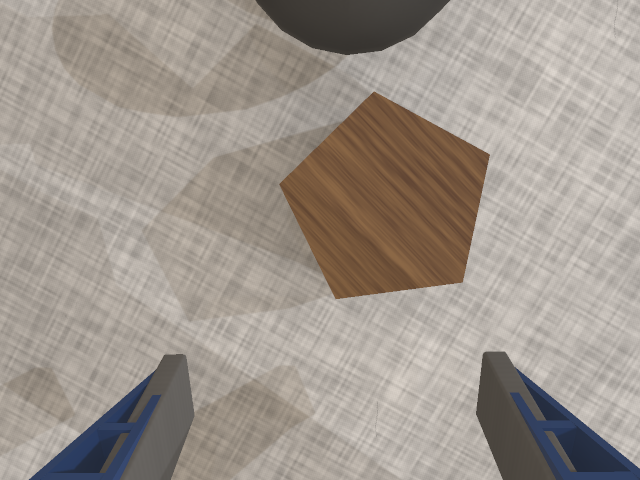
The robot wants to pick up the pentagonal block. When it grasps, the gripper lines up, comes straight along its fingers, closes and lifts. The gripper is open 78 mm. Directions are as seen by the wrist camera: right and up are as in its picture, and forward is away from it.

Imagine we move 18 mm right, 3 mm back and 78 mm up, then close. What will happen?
It slips out as the fingers close.
